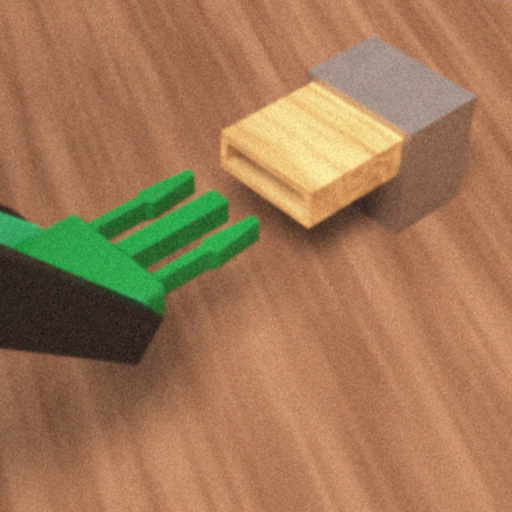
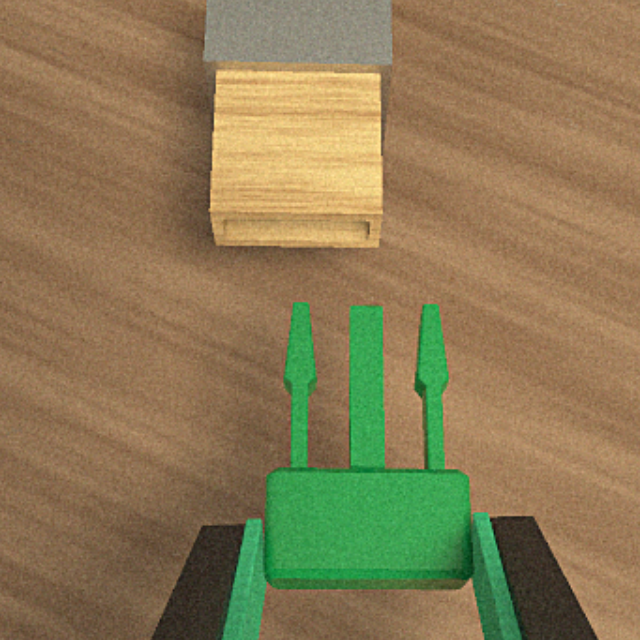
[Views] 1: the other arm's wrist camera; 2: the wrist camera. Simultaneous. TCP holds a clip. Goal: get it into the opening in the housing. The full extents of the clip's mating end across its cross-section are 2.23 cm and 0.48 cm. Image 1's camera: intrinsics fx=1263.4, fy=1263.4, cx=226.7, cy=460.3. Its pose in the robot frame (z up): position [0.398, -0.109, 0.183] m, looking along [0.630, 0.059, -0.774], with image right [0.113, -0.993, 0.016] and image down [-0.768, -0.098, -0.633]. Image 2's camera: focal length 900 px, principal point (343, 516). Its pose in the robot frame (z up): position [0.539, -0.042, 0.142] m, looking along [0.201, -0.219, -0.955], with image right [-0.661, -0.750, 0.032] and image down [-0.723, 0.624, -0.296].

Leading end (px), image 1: (222, 204)
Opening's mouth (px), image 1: (264, 179)
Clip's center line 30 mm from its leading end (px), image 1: (96, 275)
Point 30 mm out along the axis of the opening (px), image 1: (151, 243)
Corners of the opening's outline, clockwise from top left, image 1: (226, 142), (304, 195), (302, 217), (226, 163)
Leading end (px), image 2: (365, 312)
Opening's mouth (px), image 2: (296, 230)
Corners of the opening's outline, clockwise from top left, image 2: (221, 218), (370, 220), (368, 241), (225, 239)
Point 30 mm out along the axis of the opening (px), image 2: (294, 405)
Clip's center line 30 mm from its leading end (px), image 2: (367, 517)
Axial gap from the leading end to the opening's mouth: 20.6 mm
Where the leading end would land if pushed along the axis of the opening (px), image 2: (363, 187)
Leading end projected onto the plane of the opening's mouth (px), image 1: (301, 158)
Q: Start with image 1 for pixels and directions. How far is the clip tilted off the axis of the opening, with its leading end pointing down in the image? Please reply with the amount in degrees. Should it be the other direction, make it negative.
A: 0
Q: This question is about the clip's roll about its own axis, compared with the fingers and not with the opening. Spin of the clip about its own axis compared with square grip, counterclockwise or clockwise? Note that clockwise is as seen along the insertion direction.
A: Clockwise
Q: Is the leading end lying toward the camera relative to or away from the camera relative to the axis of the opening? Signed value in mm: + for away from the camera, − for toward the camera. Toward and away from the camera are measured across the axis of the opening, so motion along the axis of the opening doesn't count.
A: -14.7
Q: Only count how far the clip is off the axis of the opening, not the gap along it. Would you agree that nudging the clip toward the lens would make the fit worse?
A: Yes
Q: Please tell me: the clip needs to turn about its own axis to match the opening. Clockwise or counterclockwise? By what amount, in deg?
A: 0 deg
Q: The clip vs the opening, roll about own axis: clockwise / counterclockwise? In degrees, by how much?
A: 0 deg
